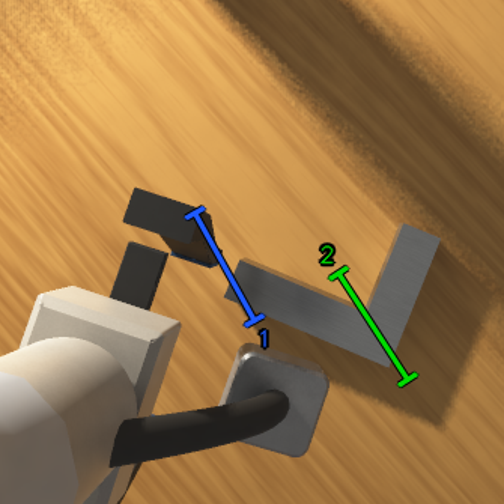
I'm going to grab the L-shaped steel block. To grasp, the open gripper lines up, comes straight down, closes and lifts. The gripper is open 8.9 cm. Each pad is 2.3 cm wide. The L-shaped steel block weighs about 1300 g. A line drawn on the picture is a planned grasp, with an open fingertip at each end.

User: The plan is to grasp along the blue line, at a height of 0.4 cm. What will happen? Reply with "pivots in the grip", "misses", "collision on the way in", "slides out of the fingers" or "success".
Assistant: slides out of the fingers
